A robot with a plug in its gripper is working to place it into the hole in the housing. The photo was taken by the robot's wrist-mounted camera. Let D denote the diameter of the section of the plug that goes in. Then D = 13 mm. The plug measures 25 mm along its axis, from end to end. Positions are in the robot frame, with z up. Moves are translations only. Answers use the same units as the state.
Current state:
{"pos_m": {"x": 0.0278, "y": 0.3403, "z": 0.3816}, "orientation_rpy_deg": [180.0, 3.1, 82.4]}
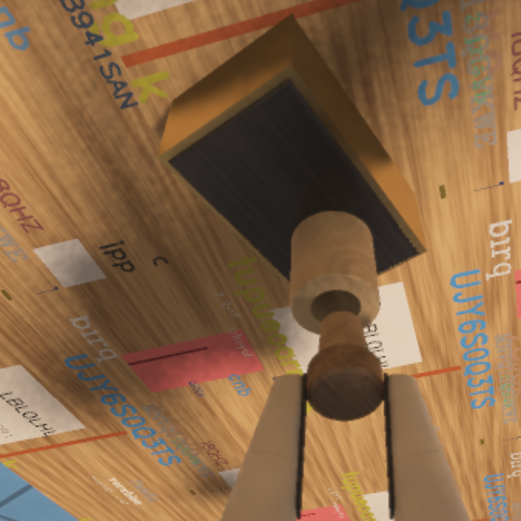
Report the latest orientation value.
[180.0, 3.1, 82.4]
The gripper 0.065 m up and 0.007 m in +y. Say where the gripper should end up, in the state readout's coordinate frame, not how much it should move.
{"x": 0.0278, "y": 0.3473, "z": 0.4466}
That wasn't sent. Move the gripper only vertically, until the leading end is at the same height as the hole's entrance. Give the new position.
{"x": 0.0278, "y": 0.3403, "z": 0.3744}
